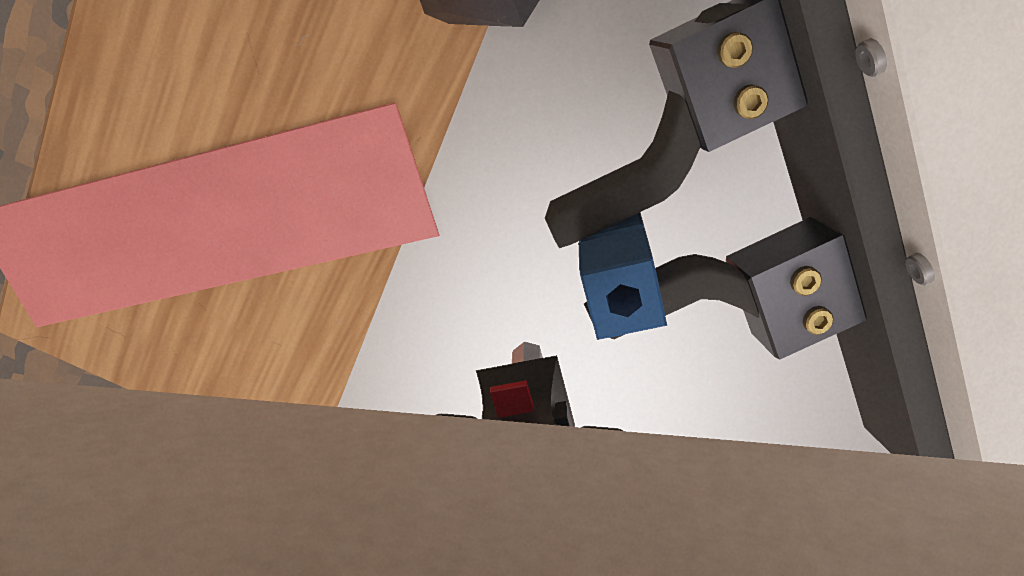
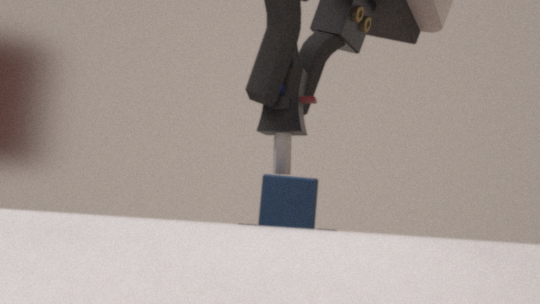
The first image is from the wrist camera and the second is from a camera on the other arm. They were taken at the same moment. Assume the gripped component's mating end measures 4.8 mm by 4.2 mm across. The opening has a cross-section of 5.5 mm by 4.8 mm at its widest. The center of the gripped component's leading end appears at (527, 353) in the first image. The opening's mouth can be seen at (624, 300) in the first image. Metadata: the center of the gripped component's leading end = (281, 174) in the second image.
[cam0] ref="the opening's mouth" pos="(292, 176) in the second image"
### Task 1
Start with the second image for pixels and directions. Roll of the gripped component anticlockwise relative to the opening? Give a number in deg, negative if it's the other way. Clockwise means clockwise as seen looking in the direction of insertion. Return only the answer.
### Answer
-2
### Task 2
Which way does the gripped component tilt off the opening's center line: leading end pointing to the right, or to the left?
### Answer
right
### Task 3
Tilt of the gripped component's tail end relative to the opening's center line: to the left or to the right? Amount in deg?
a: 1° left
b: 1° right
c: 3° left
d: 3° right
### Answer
c
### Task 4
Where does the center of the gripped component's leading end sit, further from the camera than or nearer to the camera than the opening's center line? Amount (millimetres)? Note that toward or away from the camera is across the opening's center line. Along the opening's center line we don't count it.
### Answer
further, 16.3 mm
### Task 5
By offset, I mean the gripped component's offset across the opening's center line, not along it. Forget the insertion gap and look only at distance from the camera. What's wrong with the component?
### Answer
Too far from the camera.
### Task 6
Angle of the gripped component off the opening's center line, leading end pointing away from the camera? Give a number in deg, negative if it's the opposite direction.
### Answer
0
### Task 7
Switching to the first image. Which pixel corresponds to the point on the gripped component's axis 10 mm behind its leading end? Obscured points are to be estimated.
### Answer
(526, 393)
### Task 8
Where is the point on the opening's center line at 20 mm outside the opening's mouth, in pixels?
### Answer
(636, 374)
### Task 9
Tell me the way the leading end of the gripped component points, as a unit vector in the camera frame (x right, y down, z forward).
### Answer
[0.04, -0.47, 0.88]
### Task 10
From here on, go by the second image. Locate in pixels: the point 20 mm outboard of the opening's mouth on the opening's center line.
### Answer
(299, 89)
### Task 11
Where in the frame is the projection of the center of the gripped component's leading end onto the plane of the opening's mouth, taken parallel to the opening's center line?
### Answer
(281, 175)
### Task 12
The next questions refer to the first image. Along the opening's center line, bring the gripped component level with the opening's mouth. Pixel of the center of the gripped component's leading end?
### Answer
(528, 353)
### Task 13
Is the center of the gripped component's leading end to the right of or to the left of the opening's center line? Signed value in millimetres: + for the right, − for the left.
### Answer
-14.2
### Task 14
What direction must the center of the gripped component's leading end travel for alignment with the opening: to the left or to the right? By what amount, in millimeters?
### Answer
right, 14.2 mm
